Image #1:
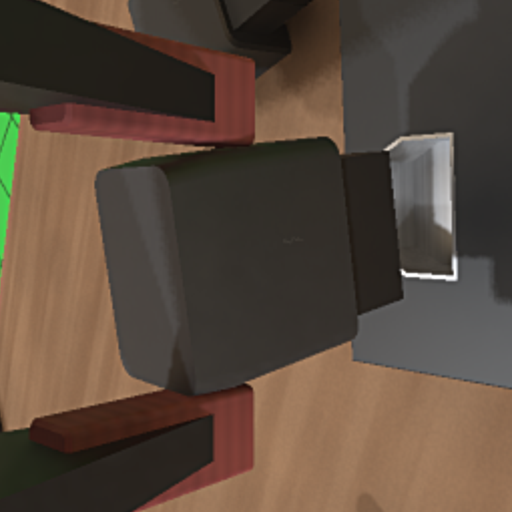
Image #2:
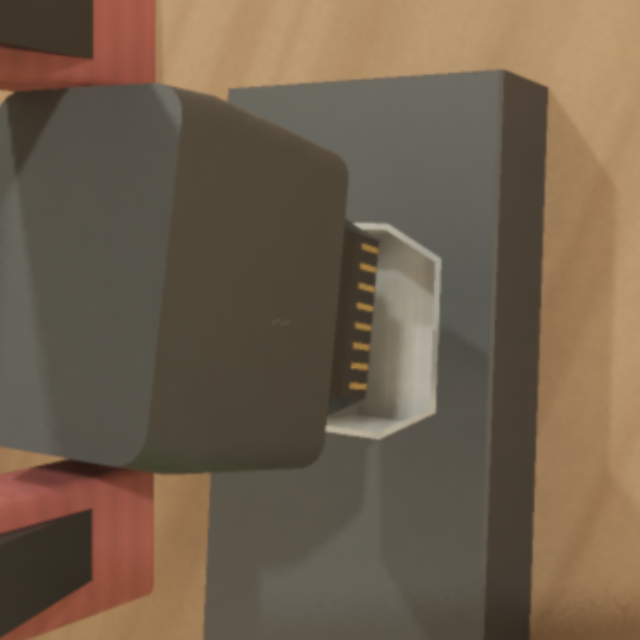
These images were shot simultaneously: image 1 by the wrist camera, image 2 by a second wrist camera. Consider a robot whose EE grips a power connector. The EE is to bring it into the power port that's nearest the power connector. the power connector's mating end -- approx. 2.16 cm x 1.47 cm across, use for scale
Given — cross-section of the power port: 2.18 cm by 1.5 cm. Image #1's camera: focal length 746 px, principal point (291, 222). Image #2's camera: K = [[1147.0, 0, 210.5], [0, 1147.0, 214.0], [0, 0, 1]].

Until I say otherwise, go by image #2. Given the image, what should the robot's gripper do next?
Swing the power connector's back end 5° down in the image and 5° away from the camera, pivoting on its tip. Move the power connector 1.8 mm down in the image. Then slide it straight in.
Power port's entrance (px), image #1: (411, 207)
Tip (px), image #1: (360, 224)
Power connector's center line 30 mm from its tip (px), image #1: (196, 265)
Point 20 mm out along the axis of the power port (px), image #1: (331, 214)
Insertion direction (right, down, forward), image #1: [0.69, -0.07, 0.72]
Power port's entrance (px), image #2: (369, 329)
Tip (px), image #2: (305, 313)
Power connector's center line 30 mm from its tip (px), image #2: (127, 278)
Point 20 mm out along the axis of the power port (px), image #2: (264, 333)
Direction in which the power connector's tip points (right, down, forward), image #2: [0.53, 0.16, 0.83]
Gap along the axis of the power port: 13.3 mm
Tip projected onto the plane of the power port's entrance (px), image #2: (371, 313)
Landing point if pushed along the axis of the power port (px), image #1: (411, 218)
